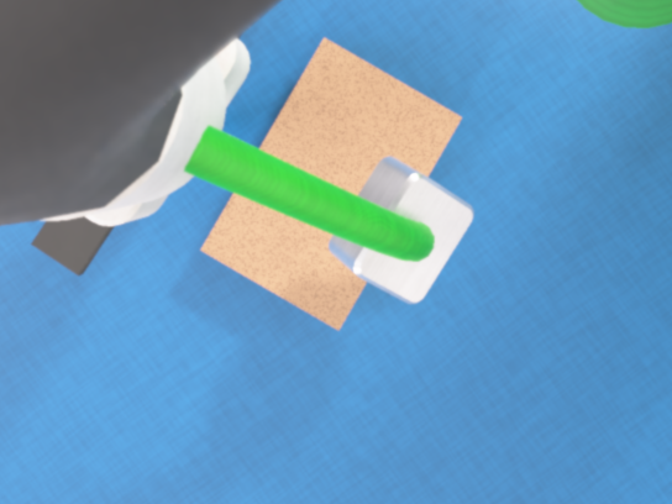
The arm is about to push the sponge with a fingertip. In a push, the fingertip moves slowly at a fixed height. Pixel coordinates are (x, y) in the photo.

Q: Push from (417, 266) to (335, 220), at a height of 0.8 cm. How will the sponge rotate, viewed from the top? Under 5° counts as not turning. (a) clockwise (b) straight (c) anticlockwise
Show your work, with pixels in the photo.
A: In the photo, it goes mostly left.
The center of mass is at (332, 182).
The push's line passes below the center of mass.
Pushing left, below the center of mass, turns it clockwise.
Answer: a
